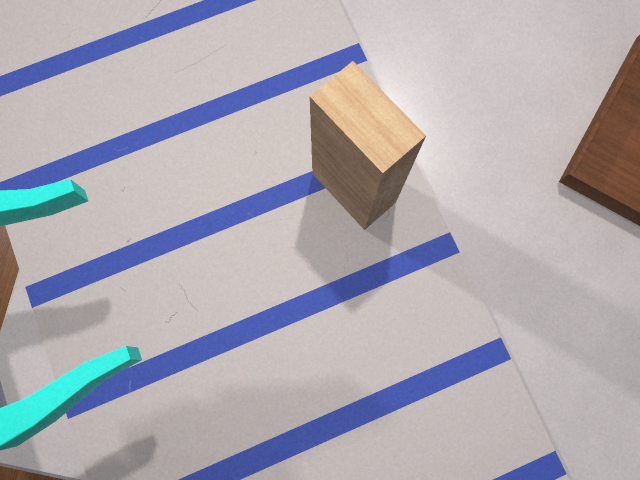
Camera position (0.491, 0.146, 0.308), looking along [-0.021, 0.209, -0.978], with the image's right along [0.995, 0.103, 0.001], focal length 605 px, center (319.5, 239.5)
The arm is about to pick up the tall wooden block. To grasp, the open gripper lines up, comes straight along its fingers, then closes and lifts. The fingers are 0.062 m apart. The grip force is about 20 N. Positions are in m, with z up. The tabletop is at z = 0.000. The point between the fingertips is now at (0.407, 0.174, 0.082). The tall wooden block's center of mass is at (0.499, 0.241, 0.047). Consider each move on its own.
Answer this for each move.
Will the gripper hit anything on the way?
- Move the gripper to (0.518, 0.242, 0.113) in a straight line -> No.
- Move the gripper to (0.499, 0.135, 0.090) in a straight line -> No.
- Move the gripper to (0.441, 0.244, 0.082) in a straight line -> No.
